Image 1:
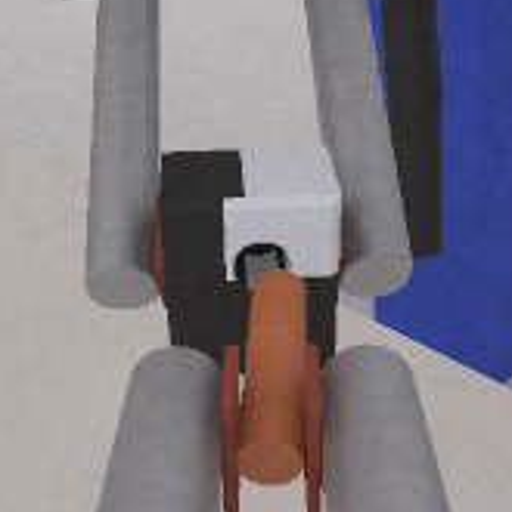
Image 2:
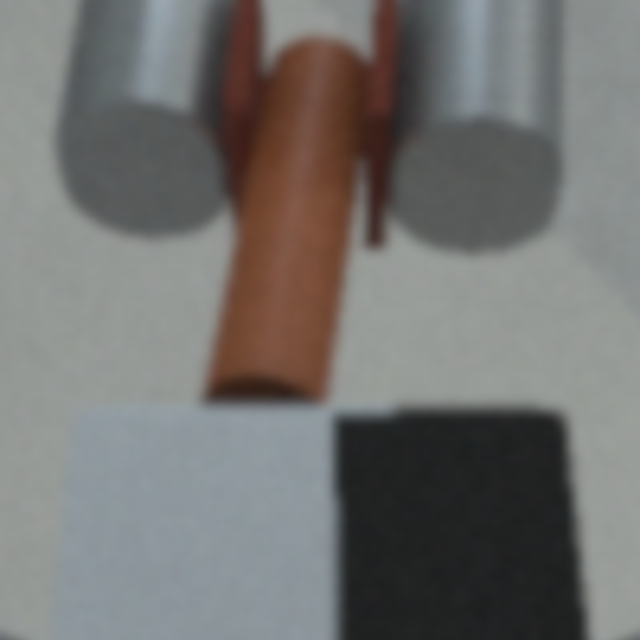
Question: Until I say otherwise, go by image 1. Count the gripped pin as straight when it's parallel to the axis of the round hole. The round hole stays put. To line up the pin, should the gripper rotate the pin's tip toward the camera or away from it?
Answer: Rotate the tip 2° away from the camera.

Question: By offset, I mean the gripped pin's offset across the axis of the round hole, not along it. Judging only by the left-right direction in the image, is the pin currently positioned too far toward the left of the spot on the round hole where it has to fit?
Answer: No

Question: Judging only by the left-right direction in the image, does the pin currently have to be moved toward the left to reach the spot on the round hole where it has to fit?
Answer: Yes

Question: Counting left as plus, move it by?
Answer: 2.3 mm

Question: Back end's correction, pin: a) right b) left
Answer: a
